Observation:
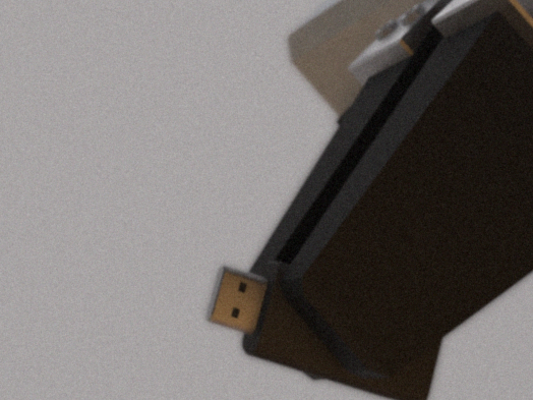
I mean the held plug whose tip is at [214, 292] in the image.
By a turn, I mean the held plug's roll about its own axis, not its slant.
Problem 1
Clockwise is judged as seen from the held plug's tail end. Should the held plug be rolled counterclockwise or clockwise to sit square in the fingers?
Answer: Clockwise
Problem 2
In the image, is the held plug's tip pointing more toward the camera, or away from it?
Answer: Toward
